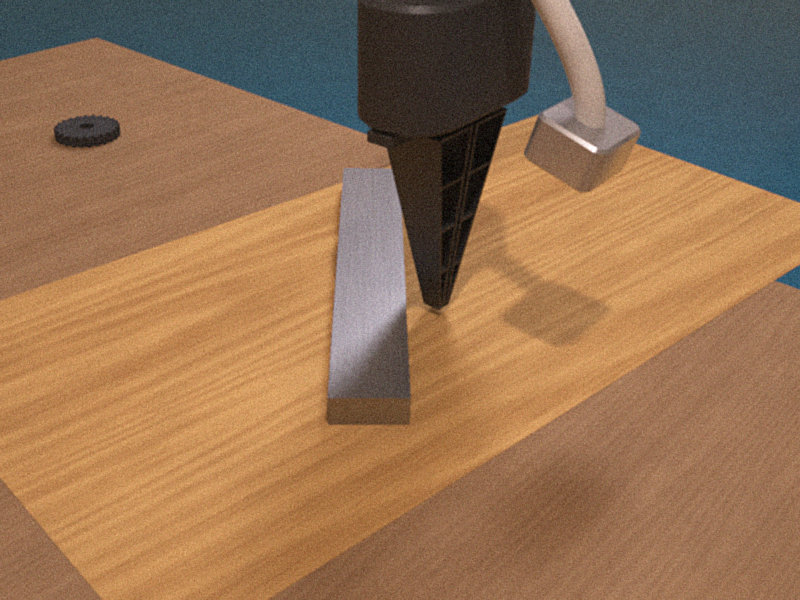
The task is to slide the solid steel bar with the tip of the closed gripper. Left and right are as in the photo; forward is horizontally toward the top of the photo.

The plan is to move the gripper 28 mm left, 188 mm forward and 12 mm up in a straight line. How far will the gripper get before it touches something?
About 70 mm
